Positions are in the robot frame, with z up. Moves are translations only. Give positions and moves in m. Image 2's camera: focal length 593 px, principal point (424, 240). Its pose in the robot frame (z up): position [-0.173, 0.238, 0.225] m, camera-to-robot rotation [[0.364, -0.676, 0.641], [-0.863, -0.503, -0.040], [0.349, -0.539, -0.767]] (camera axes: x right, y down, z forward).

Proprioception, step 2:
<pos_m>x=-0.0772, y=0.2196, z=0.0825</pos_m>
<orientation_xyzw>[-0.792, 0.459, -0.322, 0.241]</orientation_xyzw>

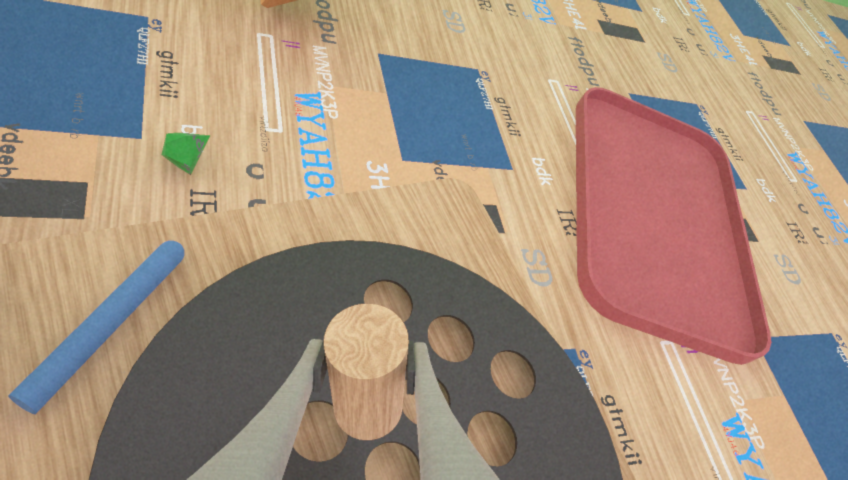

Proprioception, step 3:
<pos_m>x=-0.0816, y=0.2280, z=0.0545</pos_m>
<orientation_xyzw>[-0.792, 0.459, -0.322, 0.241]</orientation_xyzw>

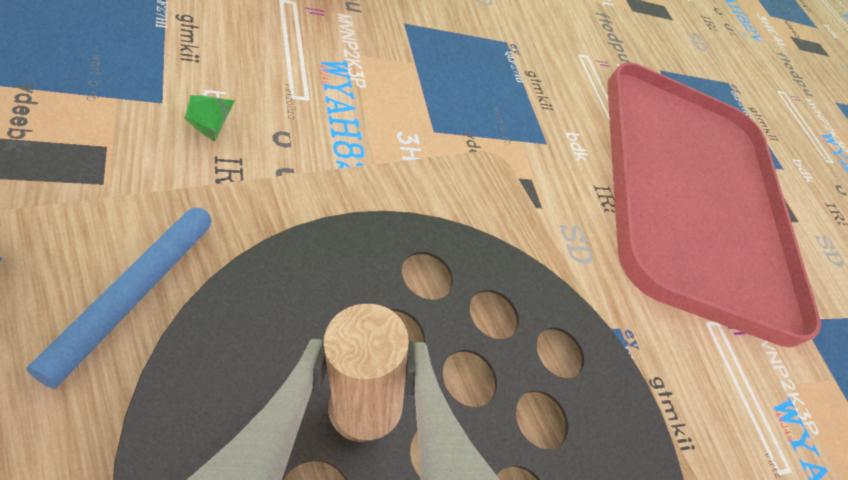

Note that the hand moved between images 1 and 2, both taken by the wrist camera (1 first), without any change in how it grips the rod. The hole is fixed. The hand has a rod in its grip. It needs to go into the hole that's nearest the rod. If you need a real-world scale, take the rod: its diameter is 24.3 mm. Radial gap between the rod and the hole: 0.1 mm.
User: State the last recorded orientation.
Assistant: [-0.792, 0.459, -0.322, 0.241]

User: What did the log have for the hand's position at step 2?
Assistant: x=-0.0772, y=0.2196, z=0.0825

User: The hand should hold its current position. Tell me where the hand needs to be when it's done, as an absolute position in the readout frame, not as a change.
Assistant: x=-0.0816, y=0.2280, z=0.0545

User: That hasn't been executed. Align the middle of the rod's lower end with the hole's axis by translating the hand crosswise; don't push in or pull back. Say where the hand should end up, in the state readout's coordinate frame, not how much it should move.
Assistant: x=-0.0789, y=0.2290, z=0.0545
